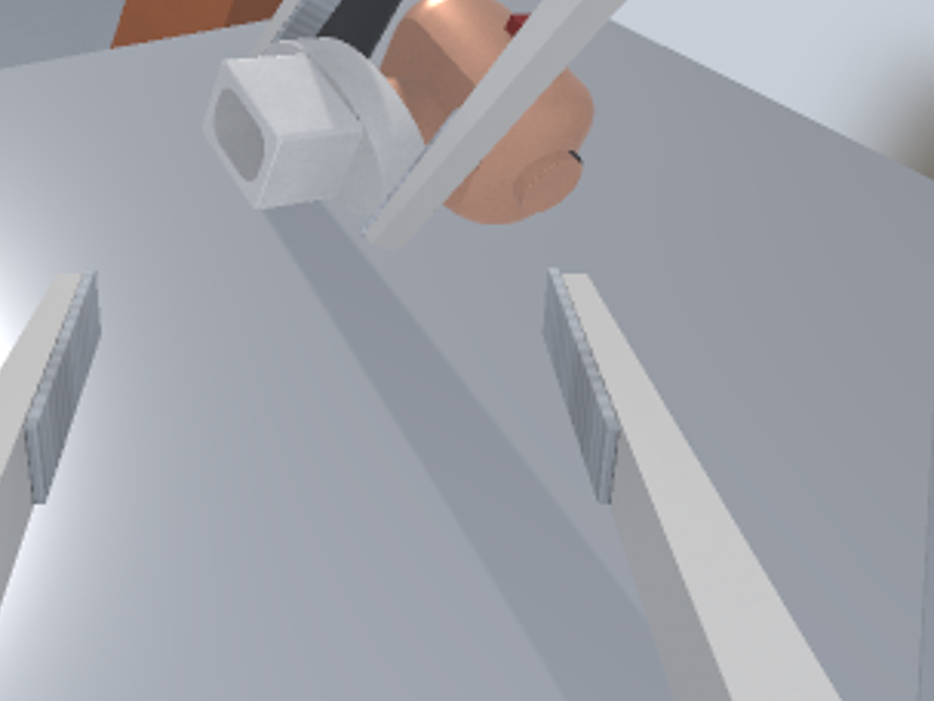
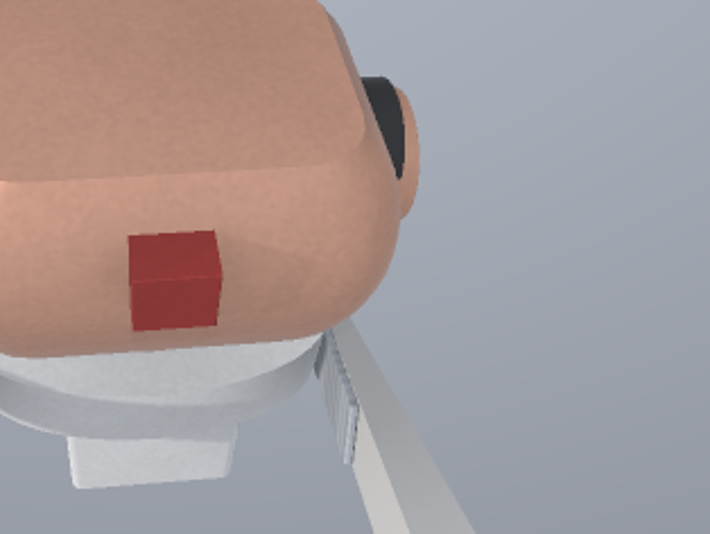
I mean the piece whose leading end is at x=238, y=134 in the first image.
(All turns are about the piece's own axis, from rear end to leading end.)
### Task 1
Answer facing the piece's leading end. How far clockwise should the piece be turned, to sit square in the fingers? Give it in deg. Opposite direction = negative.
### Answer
-5

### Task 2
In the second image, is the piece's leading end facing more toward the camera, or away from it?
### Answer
Away

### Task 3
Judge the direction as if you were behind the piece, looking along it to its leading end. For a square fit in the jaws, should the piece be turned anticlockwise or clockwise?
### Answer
Clockwise

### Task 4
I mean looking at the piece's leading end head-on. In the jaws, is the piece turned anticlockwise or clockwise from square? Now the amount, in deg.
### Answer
Clockwise, 5°
